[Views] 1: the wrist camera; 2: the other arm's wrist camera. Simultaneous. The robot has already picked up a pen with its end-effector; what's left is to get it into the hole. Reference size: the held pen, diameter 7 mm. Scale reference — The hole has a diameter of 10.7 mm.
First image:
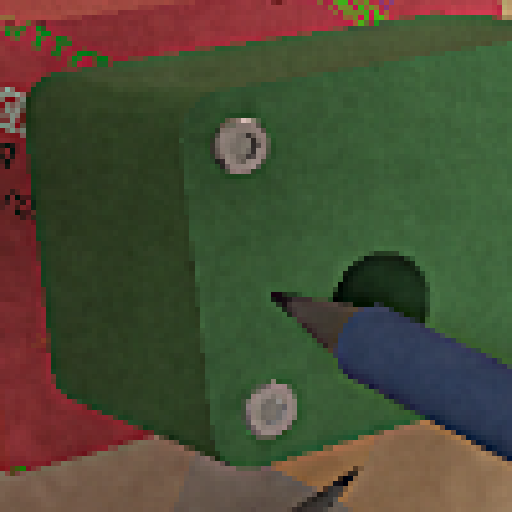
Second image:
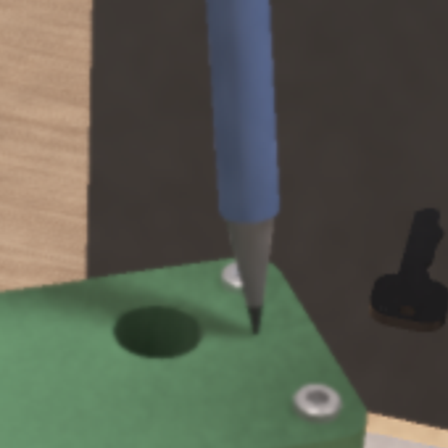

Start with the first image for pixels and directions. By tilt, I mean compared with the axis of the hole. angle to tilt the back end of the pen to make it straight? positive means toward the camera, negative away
+7°

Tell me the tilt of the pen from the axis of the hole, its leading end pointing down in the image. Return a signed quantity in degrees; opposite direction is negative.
-7

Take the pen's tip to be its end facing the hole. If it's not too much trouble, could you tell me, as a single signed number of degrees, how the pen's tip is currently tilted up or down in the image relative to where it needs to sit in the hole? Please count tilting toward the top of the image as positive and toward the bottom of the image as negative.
+7°

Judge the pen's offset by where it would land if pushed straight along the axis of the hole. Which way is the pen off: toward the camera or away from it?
Toward the camera, 11.8 mm.
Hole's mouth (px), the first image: (382, 306)
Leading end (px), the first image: (274, 294)
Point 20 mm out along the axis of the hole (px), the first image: (488, 333)
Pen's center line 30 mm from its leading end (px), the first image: (456, 386)
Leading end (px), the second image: (256, 333)
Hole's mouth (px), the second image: (157, 330)
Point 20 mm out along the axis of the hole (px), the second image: (164, 190)
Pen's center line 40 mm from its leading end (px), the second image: (238, 20)
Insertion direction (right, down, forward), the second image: [-0.03, 0.86, 0.51]
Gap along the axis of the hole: 0.2 mm
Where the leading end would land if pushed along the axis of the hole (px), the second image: (256, 334)
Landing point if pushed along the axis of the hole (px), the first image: (273, 294)

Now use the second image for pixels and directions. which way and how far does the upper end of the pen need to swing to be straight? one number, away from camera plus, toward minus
-7°

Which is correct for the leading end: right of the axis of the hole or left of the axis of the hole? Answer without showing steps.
Right

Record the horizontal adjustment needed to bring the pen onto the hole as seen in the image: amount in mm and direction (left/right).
11.9 mm left
